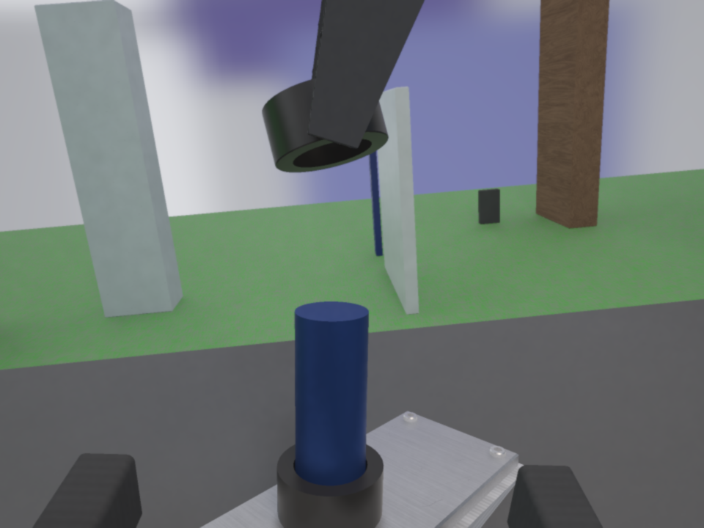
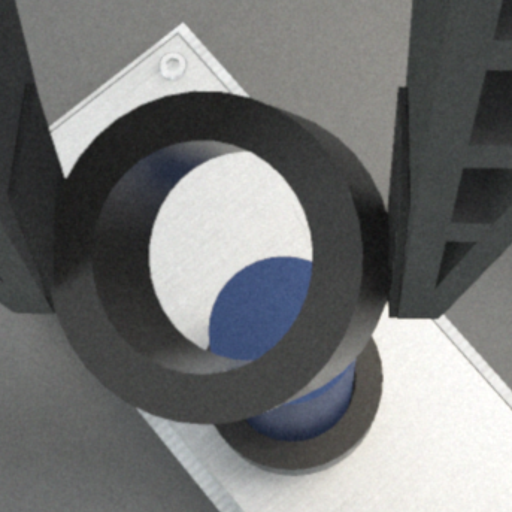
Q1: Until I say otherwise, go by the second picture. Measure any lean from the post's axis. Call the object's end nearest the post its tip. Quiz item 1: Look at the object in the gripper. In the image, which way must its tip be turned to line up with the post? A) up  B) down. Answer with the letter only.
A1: B
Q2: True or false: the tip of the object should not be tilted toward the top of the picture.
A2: True
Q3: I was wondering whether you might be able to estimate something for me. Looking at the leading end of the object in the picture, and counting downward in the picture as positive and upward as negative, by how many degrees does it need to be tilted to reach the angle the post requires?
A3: +13°
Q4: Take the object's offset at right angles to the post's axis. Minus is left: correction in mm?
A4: 2 mm
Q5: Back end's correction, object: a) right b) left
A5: a
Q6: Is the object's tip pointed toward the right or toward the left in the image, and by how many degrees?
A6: Toward the right, 14°
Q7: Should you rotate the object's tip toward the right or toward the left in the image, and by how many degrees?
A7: Toward the left, 14°
